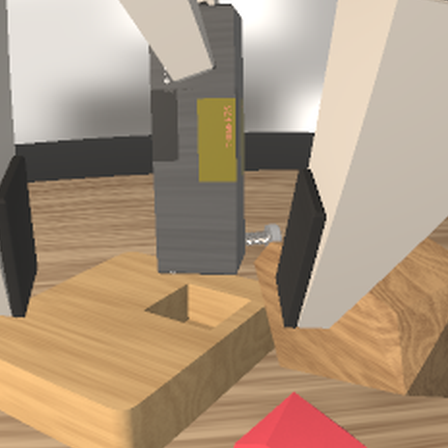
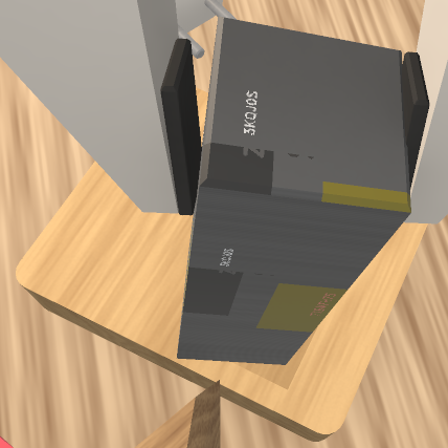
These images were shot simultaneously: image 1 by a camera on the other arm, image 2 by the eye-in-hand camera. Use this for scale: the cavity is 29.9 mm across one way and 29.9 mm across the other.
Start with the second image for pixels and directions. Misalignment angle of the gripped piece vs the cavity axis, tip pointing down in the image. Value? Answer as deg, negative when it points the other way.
2

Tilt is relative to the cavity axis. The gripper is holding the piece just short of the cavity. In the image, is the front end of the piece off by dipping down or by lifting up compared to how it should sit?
down

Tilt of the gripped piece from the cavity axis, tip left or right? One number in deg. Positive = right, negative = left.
-7

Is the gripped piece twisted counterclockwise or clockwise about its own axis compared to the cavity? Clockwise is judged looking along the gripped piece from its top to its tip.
counterclockwise

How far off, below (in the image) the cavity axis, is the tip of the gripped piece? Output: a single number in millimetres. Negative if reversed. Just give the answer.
3

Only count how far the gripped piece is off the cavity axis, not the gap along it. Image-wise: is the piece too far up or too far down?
Too far down
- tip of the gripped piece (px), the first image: (203, 264)
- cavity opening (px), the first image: (198, 305)
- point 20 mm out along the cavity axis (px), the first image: (197, 256)
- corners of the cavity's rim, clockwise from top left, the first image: (142, 310), (188, 283), (251, 300), (210, 330)
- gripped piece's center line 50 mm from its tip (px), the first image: (200, 122)
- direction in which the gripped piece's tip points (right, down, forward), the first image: [0.02, 0.93, 0.37]
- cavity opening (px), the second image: (264, 319)
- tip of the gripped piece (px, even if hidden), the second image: (235, 310)
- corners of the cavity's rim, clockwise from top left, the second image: (242, 254), (331, 297), (287, 389), (192, 342)
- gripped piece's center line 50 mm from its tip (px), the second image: (266, 229)
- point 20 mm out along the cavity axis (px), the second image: (267, 299)
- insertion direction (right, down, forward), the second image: [-0.14, 0.40, 0.91]
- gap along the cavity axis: 20 mm
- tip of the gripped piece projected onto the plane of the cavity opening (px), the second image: (235, 330)
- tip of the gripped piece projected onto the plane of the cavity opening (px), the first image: (203, 314)
